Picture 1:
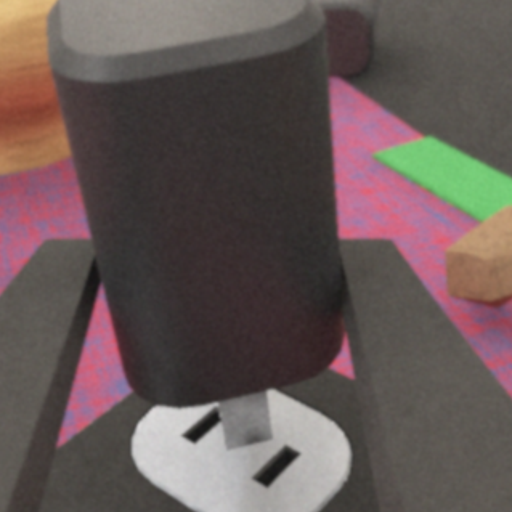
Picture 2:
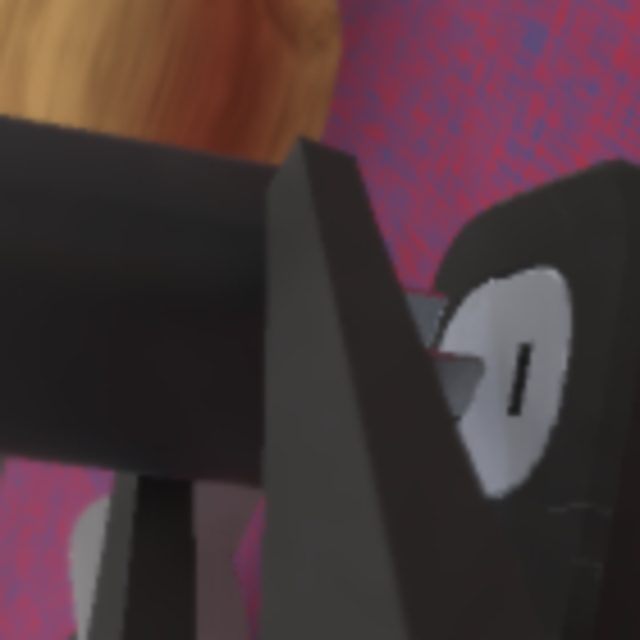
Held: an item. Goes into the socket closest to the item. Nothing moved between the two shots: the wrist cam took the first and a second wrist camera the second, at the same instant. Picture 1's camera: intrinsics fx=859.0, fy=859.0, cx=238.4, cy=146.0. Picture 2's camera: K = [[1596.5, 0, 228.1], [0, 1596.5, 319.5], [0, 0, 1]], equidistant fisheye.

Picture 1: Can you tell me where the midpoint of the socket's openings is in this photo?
(240, 444)
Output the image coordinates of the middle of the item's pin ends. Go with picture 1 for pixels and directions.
(239, 407)
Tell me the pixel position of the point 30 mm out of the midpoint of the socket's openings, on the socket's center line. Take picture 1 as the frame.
(230, 258)
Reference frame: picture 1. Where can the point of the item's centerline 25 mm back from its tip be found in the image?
(217, 266)
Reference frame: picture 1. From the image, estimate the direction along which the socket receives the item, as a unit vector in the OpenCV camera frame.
[0.04, 0.91, 0.42]
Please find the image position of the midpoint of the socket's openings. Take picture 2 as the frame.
(490, 384)
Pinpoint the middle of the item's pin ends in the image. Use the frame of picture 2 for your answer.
(456, 353)
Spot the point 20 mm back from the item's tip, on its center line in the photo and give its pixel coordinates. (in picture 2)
(278, 326)
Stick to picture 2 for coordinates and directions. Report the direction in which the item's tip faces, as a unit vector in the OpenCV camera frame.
[0.94, 0.14, 0.31]
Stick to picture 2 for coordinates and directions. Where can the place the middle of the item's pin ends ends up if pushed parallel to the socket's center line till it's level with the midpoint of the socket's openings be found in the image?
(484, 361)
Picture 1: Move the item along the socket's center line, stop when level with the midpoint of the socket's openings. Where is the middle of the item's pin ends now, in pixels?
(240, 426)
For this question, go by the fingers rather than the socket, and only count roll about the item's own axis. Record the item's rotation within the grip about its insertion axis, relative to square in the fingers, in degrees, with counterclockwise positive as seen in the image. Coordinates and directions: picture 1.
+12°
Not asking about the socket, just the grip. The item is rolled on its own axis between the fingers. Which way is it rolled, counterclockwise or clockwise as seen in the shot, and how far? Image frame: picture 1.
Counterclockwise, 12°
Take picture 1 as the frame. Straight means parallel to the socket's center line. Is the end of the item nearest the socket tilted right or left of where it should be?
right
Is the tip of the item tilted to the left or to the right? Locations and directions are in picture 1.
The tip is tilted to the right.
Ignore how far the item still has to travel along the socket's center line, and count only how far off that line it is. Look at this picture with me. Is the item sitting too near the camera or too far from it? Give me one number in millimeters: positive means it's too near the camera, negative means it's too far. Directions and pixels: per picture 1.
-3.4 mm
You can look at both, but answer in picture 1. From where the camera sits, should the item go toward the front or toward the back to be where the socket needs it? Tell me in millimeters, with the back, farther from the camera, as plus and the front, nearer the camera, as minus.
-3.4 mm
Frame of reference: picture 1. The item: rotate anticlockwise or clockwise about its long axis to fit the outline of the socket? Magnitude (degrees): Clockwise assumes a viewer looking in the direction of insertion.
39 degrees anticlockwise
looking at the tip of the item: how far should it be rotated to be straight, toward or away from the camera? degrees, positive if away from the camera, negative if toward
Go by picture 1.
-5°
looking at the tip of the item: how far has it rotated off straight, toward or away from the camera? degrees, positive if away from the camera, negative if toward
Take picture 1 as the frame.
+5°
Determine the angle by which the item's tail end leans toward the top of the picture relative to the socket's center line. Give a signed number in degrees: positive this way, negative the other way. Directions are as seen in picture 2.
-6
